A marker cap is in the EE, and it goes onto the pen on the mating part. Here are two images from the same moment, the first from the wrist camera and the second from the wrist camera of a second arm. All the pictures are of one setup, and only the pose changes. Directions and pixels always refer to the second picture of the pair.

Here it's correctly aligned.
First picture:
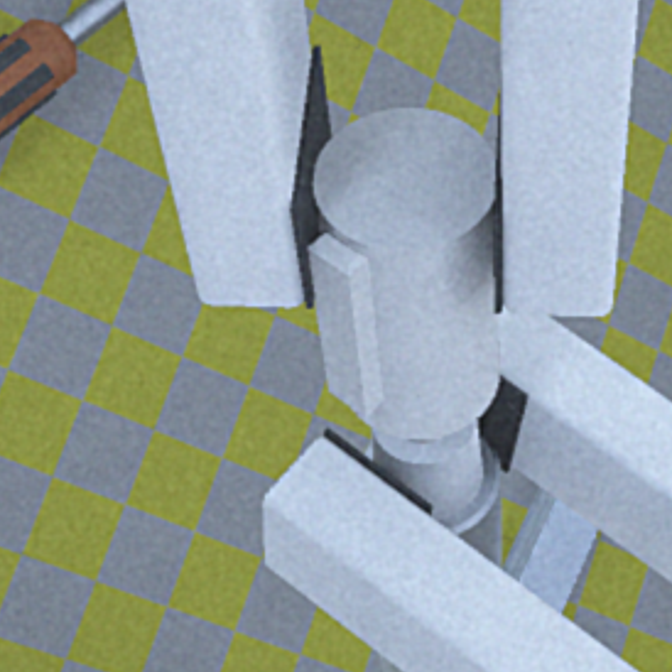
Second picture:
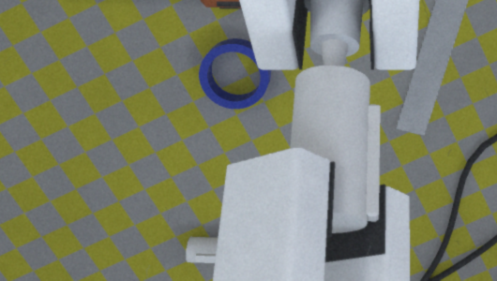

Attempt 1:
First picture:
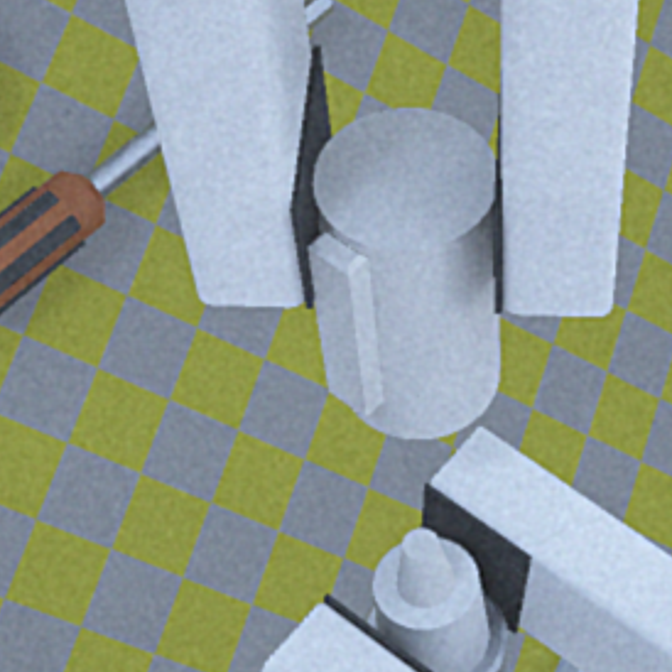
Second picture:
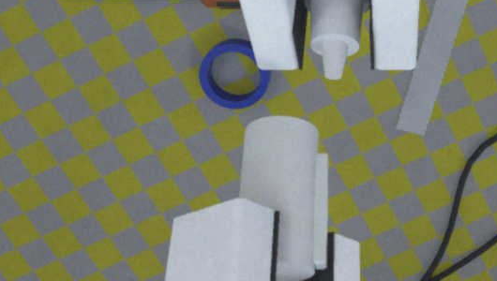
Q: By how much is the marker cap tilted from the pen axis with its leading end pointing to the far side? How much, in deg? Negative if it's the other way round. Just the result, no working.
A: +4
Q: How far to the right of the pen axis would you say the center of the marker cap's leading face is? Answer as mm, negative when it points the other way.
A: -10
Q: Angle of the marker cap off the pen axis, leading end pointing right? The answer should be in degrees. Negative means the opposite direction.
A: -2
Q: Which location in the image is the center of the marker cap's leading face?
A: (282, 131)
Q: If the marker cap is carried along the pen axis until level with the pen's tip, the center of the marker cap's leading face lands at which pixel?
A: (285, 91)
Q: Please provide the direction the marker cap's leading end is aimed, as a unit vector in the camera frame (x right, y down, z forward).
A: [-0.03, -0.85, 0.53]

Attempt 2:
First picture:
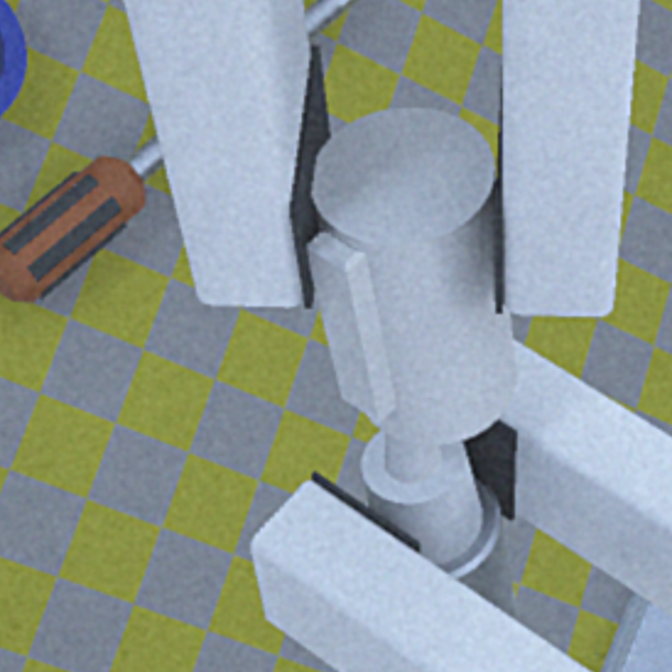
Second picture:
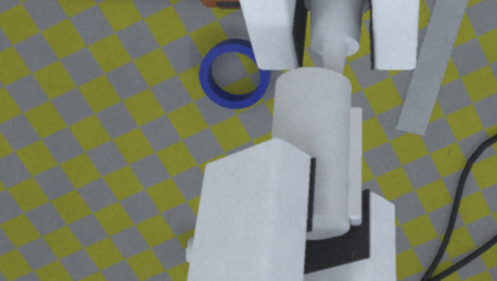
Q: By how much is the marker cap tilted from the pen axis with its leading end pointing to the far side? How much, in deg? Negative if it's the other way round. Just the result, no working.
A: +3
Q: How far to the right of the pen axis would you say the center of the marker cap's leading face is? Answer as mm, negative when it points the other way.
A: -4
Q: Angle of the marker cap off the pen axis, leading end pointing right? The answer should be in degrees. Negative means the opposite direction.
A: -1
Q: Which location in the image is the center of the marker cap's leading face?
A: (313, 85)
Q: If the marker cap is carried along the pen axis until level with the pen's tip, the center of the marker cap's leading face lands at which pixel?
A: (314, 72)
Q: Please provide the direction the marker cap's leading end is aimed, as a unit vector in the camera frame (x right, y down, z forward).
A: [-0.02, -0.85, 0.52]

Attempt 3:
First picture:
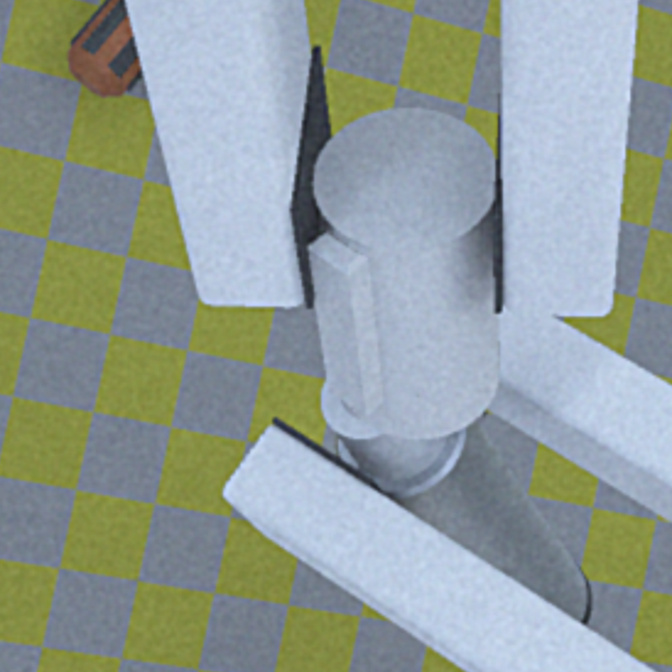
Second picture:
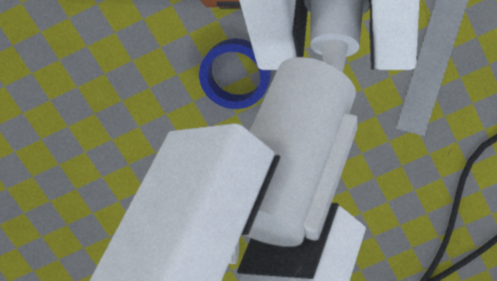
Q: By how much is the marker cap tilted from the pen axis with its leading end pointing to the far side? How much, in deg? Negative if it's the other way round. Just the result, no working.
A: +5
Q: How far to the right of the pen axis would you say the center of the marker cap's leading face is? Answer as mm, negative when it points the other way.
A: -3
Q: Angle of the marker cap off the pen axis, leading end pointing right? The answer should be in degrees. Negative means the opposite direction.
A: +16
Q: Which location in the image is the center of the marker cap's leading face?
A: (317, 81)
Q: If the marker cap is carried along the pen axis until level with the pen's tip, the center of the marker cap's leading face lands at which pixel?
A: (319, 49)
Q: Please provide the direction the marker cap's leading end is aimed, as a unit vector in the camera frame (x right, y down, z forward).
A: [0.27, -0.79, 0.56]

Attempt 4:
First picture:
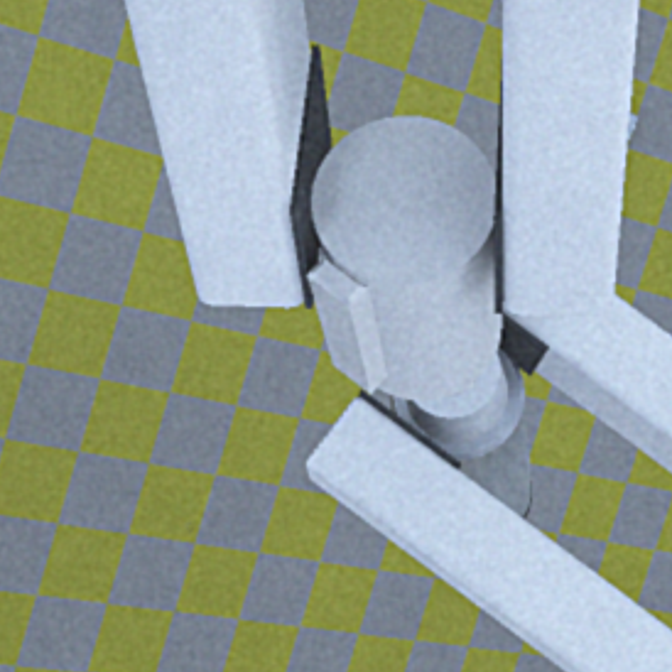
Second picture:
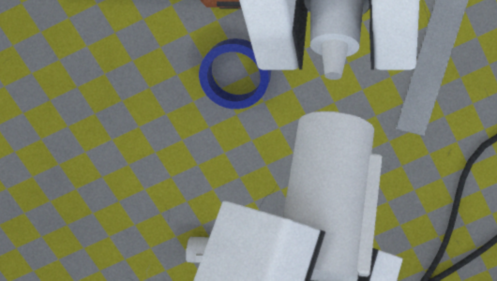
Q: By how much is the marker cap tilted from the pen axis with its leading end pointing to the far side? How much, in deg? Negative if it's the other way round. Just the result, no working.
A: -3
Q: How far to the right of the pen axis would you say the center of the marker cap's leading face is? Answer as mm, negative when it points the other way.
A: +1
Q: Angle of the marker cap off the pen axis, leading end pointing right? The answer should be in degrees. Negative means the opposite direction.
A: +5
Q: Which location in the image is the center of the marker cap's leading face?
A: (336, 124)
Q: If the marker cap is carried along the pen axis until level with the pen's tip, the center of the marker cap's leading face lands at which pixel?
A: (338, 79)
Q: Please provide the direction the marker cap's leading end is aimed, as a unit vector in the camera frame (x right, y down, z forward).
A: [0.09, -0.90, 0.43]
